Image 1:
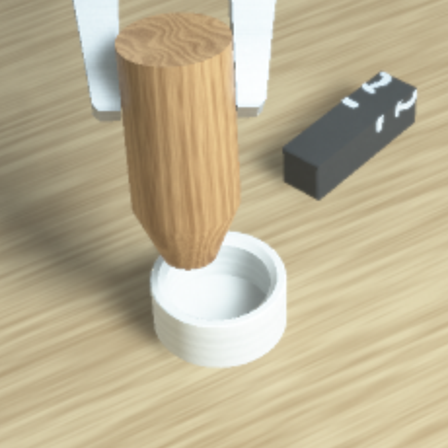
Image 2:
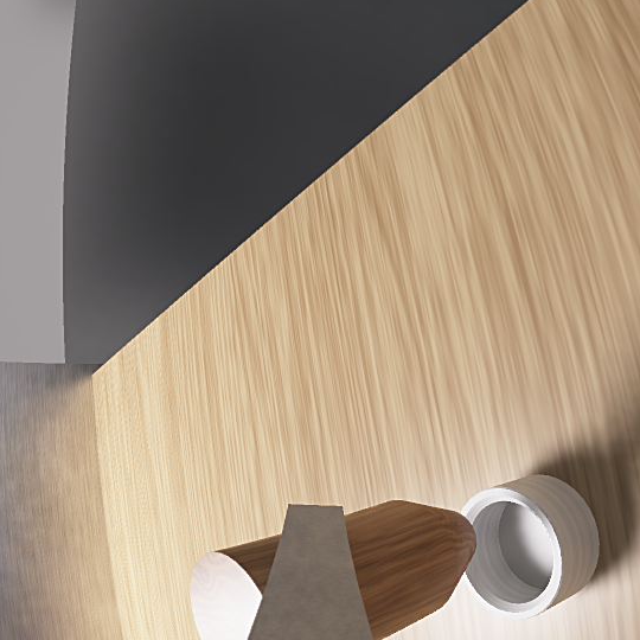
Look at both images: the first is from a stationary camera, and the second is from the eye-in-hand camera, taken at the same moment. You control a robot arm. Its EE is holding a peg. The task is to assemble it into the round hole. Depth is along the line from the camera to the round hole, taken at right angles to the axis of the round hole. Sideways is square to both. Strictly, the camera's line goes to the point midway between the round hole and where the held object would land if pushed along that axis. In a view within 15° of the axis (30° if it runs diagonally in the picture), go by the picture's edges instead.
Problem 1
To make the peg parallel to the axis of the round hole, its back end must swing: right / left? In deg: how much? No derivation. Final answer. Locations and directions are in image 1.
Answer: 0°

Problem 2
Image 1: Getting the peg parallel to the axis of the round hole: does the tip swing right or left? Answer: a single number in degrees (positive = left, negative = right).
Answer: 0

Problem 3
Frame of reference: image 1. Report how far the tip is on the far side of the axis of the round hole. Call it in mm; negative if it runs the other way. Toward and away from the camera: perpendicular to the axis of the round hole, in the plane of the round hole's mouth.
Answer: -5.9

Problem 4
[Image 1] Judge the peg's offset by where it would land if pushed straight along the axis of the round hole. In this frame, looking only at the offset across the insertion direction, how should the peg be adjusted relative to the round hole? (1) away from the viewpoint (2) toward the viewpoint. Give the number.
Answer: 1

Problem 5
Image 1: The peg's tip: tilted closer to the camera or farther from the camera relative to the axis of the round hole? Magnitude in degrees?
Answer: 8° closer

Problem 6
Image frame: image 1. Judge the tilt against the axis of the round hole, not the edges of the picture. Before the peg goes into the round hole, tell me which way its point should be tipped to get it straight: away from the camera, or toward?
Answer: Away

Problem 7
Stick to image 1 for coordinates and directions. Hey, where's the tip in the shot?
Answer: (190, 253)

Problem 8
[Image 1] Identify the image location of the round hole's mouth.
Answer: (217, 276)

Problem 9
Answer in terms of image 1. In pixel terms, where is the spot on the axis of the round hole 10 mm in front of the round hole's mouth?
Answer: (216, 251)

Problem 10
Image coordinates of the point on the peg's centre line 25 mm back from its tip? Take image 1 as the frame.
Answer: (184, 177)

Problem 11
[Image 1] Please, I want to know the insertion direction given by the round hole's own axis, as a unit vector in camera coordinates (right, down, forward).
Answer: [0.08, 0.75, 0.66]

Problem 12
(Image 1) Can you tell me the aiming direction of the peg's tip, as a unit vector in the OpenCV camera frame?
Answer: [0.09, 0.84, 0.54]

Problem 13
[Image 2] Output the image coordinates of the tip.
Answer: (452, 537)

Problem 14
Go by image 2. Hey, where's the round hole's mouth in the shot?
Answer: (504, 555)

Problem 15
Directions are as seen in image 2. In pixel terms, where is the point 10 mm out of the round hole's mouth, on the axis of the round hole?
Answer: (478, 565)

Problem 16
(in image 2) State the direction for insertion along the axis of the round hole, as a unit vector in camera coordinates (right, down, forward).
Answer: [0.84, 0.09, 0.54]

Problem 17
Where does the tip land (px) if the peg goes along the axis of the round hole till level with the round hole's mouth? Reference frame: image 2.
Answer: (493, 523)

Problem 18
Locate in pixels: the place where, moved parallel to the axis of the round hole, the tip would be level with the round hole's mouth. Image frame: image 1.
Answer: (193, 293)
